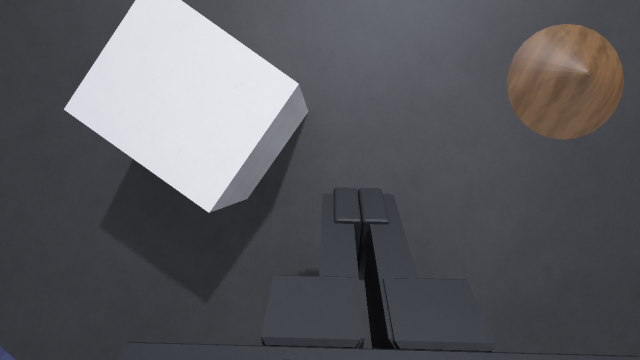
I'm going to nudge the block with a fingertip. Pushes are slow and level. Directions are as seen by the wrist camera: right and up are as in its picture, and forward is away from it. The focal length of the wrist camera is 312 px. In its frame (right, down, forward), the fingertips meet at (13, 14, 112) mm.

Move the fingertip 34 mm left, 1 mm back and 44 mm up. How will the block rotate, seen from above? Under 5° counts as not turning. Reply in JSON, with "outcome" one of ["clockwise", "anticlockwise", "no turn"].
{"outcome": "anticlockwise"}

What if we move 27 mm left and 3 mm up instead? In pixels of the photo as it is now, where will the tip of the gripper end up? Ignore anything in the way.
(280, 208)
